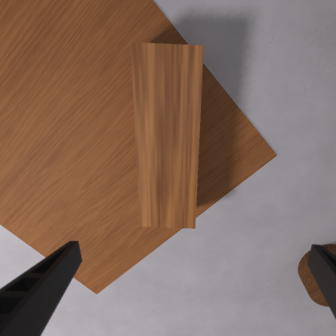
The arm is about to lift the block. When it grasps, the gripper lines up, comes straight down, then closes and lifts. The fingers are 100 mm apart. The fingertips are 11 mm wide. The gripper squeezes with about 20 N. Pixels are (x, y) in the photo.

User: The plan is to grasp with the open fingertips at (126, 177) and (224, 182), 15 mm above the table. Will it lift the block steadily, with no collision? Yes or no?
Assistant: Yes
